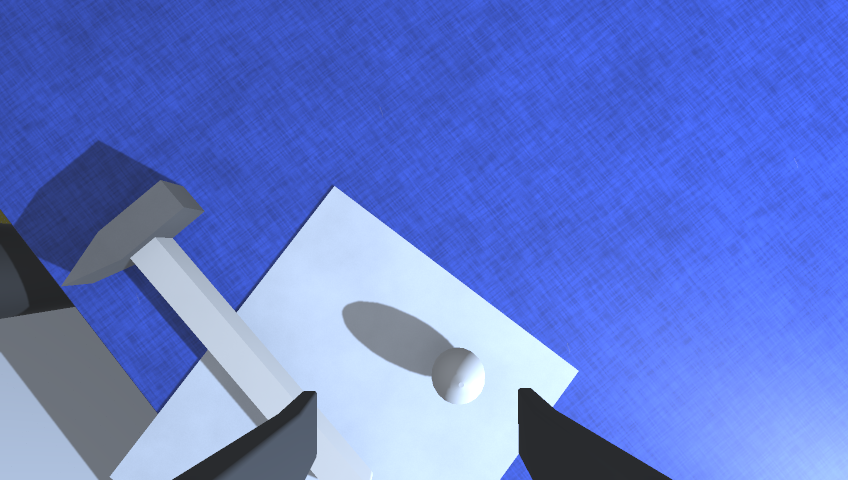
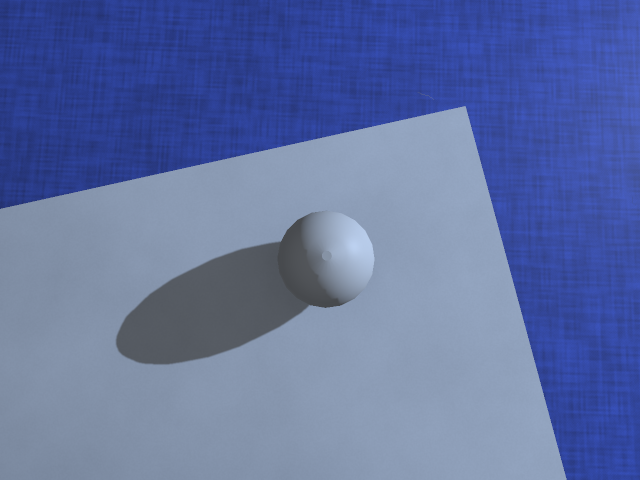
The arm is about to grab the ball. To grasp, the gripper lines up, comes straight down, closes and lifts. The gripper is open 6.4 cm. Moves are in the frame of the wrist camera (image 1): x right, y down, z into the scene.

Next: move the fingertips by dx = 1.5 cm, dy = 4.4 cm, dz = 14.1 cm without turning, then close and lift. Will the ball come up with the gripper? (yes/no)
yes
